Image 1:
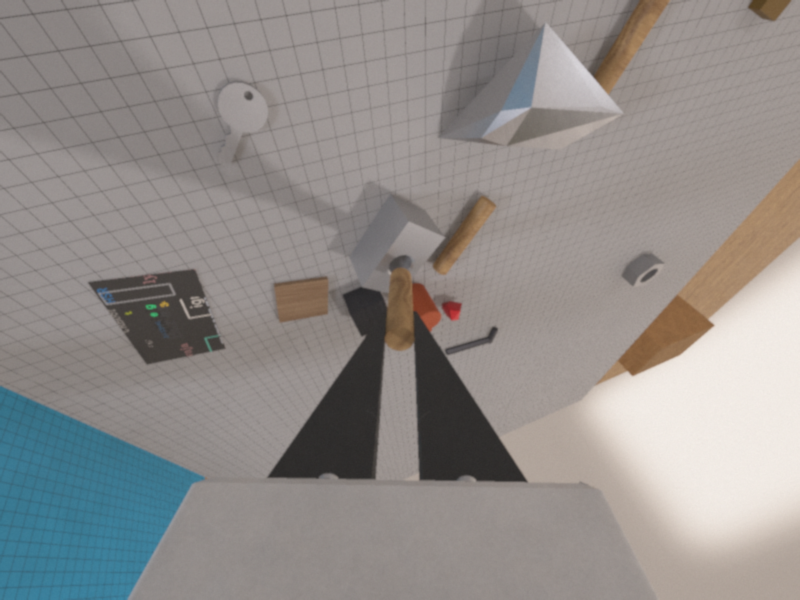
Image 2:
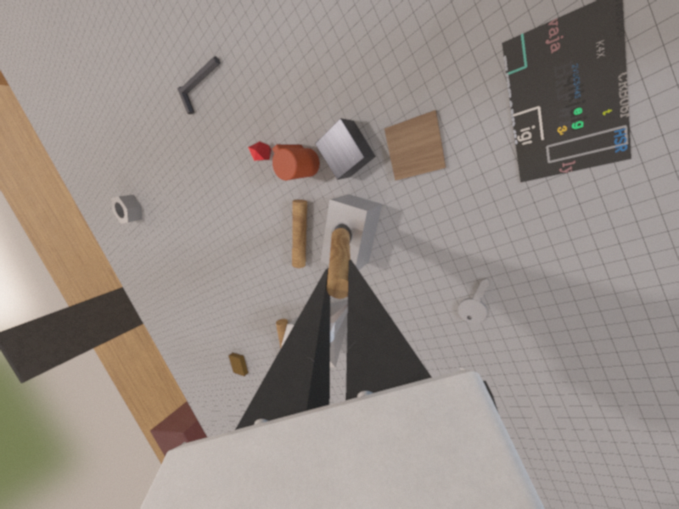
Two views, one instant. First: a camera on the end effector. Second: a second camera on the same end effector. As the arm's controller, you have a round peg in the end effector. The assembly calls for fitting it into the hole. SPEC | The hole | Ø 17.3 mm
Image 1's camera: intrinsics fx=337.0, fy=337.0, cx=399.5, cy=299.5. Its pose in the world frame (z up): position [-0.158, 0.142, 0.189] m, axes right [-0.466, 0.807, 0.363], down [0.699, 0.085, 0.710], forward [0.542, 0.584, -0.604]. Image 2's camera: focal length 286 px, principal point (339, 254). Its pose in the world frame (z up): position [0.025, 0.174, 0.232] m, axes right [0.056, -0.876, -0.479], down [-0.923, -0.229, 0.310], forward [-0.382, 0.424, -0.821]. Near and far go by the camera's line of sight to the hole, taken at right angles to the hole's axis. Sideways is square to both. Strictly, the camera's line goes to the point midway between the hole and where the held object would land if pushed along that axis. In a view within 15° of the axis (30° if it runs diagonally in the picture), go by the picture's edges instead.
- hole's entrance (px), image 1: (401, 266)
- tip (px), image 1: (400, 277)
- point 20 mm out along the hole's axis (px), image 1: (412, 286)
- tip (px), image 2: (340, 236)
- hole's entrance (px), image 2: (342, 234)
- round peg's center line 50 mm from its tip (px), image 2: (339, 271)
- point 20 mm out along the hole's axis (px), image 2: (329, 240)
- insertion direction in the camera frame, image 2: [0.48, -0.31, 0.82]
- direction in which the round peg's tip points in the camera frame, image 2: [0.01, -0.49, 0.87]
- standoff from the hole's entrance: 10 mm
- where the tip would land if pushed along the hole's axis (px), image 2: (346, 233)
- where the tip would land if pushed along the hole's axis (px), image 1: (395, 267)
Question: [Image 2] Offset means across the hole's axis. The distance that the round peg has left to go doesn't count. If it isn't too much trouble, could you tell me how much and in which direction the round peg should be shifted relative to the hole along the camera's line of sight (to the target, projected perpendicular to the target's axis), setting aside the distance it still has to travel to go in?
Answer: 4 mm away from the camera
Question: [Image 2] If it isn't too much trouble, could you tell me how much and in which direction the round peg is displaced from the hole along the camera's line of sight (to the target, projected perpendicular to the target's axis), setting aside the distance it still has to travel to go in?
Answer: 4 mm toward the camera
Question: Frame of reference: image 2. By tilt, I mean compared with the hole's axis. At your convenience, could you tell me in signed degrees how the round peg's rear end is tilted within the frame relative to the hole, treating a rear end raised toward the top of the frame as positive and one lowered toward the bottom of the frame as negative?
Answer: -22°
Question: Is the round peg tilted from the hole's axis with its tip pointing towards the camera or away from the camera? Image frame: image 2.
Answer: away
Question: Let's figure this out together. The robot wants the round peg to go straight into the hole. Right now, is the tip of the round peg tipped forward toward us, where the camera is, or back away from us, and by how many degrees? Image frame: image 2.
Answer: Back away from us, 20 degrees.
